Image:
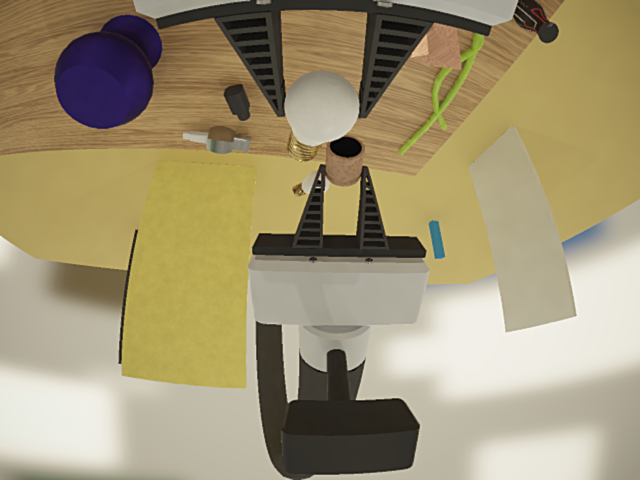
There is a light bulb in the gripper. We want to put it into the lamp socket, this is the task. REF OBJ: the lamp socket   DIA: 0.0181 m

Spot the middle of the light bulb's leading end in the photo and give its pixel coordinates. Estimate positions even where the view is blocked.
[301, 148]
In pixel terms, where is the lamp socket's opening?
[345, 146]
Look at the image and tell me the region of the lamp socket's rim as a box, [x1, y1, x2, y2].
[329, 136, 362, 157]
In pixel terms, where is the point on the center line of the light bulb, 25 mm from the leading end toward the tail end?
[314, 121]
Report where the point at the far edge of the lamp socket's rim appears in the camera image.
[345, 136]
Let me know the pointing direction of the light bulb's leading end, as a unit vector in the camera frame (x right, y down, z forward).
[-0.29, 0.22, 0.93]
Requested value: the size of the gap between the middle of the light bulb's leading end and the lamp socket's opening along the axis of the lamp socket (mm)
3.9
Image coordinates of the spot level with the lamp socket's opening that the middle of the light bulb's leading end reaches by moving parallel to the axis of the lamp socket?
[301, 153]
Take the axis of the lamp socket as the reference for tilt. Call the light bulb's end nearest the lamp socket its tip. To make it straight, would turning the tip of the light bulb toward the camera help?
Yes
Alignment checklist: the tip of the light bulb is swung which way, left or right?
left
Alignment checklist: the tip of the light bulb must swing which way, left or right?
right
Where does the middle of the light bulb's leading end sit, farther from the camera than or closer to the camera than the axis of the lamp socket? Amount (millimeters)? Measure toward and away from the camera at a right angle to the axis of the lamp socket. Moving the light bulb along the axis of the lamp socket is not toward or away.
7.2 mm closer
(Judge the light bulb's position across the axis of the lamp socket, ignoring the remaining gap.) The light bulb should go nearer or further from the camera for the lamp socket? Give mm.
Further, 7.2 mm.
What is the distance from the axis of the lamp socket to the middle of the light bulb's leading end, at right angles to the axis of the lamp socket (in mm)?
24.8
